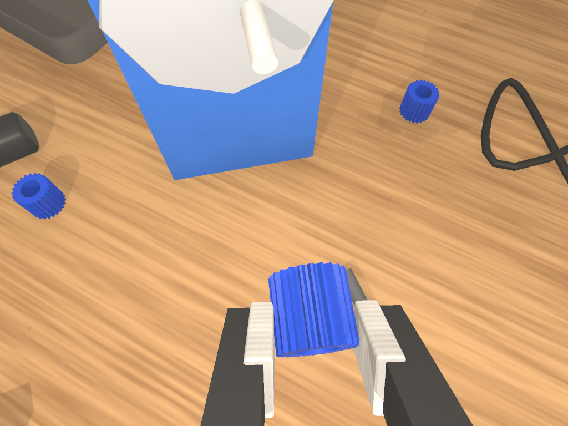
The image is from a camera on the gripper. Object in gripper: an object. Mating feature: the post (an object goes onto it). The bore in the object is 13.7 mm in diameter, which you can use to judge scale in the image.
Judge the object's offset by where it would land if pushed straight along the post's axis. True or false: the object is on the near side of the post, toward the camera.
False
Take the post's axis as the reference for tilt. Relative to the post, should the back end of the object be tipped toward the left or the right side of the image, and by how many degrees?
Toward the right side, 5 degrees
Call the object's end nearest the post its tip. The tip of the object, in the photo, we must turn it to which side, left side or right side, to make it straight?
left
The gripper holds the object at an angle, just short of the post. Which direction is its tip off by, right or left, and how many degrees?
Right, 5 degrees
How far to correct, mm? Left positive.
-3.3 mm
